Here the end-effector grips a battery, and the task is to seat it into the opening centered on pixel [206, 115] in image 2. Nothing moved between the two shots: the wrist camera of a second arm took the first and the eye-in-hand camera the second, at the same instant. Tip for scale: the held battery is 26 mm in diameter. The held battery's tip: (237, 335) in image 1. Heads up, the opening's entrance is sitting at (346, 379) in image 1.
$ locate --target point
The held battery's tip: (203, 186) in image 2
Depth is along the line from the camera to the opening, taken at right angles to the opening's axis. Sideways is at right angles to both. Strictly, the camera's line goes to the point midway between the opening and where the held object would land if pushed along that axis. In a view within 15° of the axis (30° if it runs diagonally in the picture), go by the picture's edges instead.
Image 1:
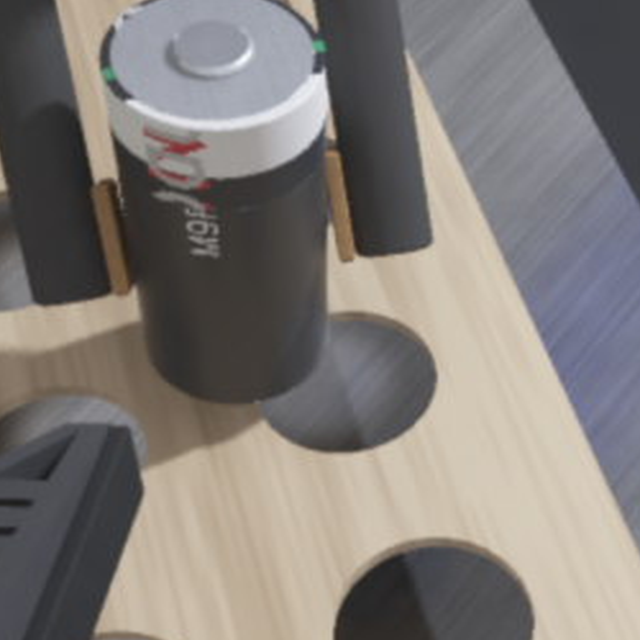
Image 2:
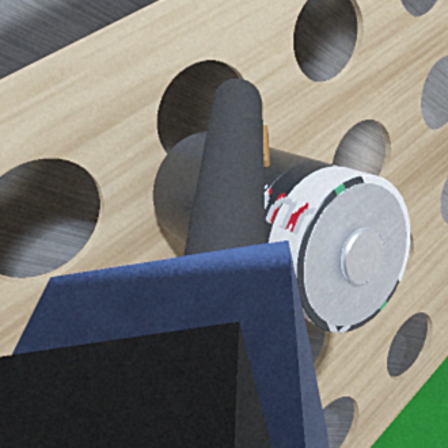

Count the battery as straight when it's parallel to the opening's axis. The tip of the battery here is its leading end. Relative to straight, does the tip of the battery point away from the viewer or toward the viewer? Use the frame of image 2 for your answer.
away

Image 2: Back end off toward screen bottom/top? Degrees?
Toward screen top, 4°
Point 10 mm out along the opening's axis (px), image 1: (338, 334)
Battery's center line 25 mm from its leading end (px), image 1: (226, 208)
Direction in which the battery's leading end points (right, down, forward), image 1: [-0.12, 0.59, 0.80]
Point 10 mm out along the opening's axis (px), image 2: (230, 124)
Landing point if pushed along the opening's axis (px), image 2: (193, 180)
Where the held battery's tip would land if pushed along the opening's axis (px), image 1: (242, 355)
